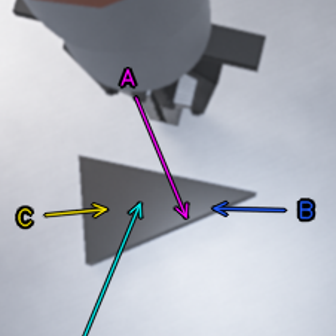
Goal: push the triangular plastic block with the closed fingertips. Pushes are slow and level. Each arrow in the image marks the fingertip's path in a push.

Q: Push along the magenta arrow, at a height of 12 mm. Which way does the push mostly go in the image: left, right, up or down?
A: down

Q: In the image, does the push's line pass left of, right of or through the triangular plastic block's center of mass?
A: Right of it

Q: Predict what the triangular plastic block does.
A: It slides, and turns clockwise by about 35° (seen from above).
